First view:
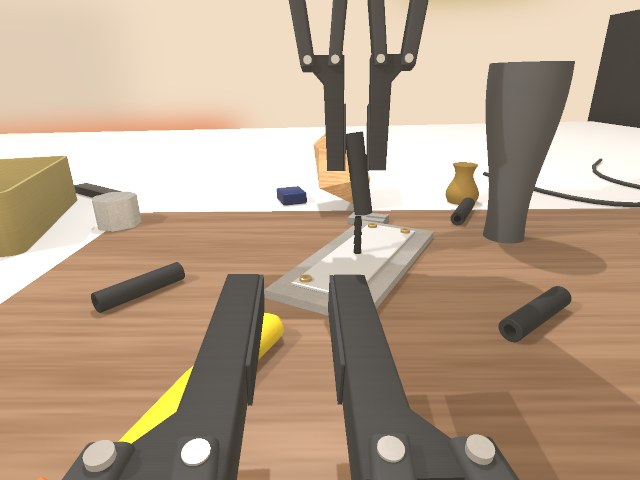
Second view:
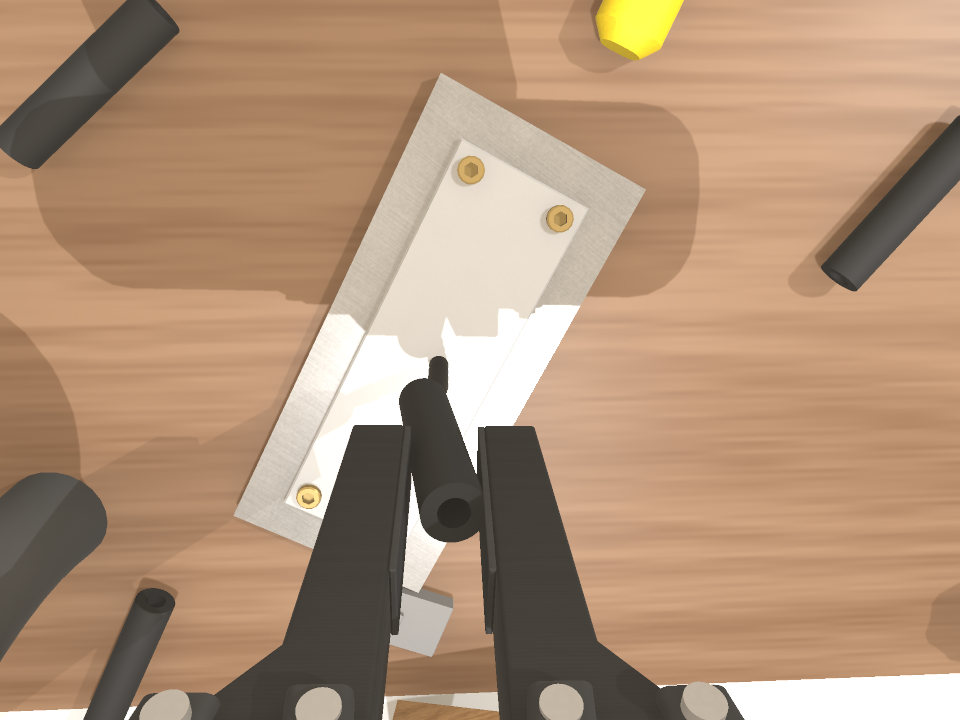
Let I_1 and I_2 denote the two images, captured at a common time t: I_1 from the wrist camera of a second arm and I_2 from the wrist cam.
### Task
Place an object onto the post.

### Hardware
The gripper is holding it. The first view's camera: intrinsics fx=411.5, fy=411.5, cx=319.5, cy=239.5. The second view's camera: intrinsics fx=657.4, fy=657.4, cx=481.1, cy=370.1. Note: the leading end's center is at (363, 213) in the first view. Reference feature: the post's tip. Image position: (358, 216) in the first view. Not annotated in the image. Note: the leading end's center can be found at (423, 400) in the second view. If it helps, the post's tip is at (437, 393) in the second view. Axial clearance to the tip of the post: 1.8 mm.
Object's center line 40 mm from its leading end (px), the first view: (355, 146)
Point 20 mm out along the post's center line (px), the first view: (358, 184)
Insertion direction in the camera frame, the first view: [0.01, 0.93, 0.37]
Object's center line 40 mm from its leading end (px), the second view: (447, 489)
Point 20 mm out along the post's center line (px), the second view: (436, 424)
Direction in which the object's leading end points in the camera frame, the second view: [-0.19, -0.33, 0.92]
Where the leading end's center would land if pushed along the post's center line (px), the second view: (423, 397)
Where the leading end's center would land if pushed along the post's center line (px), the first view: (363, 216)
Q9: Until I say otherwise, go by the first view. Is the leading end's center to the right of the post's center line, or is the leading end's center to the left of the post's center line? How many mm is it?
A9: Right, 3.1 mm
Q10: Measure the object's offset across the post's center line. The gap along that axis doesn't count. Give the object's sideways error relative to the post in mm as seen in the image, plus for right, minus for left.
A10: +3.1 mm
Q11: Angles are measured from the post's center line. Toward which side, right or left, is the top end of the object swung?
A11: left
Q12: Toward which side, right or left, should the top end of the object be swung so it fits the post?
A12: right
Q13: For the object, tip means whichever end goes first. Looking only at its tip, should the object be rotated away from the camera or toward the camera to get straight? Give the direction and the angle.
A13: Away from the camera, 3°
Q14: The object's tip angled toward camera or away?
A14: toward
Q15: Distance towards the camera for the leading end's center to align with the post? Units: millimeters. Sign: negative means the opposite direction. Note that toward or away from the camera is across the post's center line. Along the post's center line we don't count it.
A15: +1.3
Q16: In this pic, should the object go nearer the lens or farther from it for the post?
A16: Nearer
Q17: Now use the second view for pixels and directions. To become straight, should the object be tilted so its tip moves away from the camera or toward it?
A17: It should be tilted so its tip moves away from the camera.
